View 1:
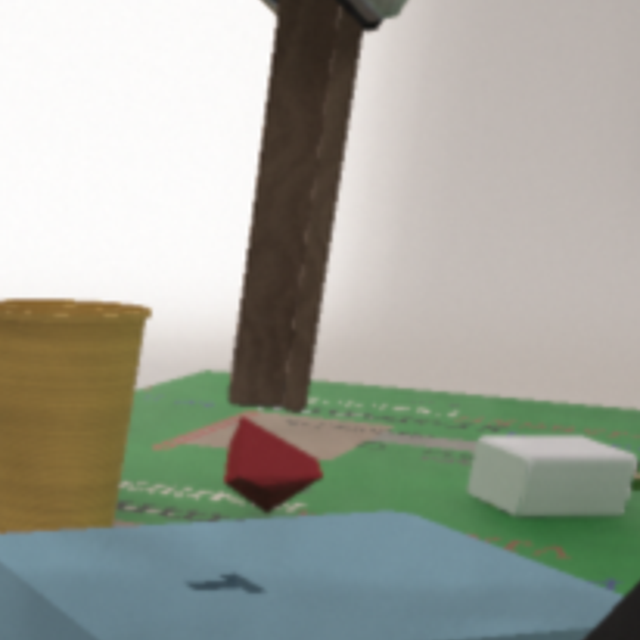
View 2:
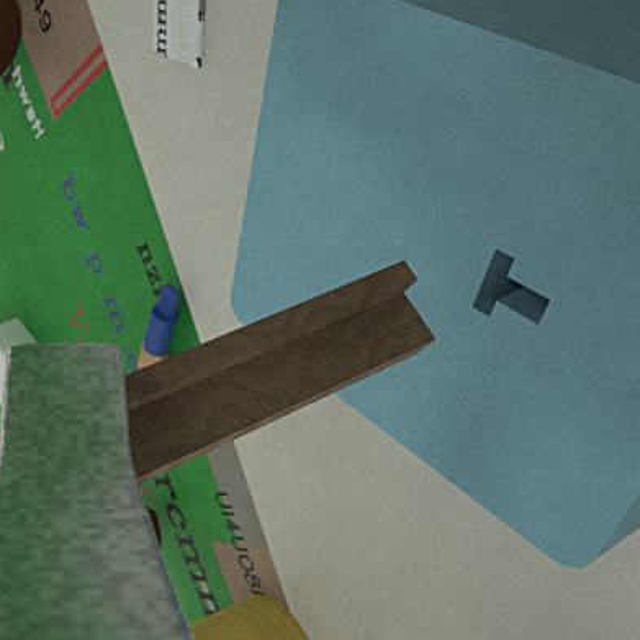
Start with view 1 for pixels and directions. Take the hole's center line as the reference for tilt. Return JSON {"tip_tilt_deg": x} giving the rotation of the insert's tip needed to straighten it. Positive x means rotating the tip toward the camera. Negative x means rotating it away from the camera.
{"tip_tilt_deg": -2}
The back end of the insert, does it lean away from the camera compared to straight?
Yes
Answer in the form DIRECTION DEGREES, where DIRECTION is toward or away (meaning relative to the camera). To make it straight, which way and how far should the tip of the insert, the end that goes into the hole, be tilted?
away 2
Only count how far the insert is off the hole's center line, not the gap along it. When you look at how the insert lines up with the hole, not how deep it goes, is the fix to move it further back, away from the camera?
Yes
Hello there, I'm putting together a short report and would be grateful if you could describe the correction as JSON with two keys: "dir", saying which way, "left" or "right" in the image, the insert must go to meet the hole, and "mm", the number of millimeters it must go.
{"dir": "left", "mm": 3.4}
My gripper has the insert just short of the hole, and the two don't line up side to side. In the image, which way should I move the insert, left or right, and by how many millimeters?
Left, 3.4 mm
